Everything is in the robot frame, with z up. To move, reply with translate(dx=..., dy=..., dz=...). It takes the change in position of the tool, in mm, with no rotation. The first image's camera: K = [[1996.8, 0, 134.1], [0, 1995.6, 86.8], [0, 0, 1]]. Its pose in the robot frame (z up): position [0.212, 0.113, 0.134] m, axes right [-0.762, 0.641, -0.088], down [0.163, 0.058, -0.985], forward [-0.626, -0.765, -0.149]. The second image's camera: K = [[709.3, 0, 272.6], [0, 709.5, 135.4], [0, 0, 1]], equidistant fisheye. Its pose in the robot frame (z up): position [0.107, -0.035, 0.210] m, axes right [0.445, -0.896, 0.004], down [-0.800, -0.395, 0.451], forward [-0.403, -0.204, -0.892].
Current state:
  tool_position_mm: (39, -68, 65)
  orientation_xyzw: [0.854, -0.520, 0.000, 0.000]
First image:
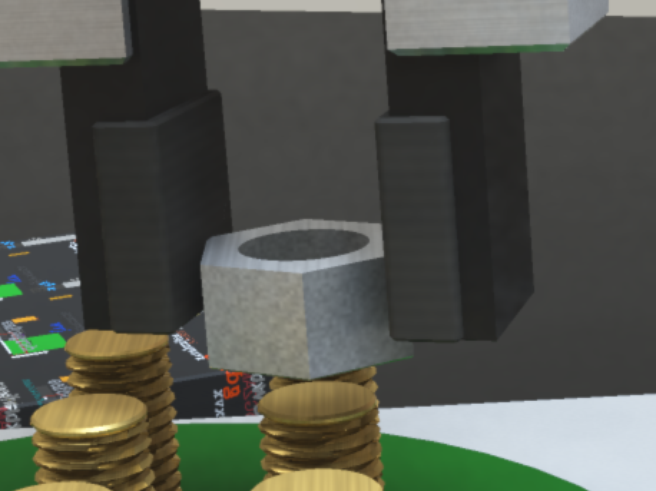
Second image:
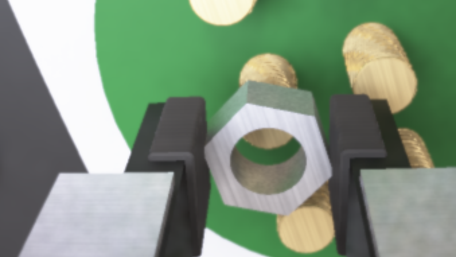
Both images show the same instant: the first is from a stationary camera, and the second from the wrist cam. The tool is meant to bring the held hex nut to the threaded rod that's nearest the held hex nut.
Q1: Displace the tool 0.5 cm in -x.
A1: translate(dx=-5, dy=0, dz=0)

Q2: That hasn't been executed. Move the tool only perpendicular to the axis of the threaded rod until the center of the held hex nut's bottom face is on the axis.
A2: translate(dx=0, dy=0, dz=0)
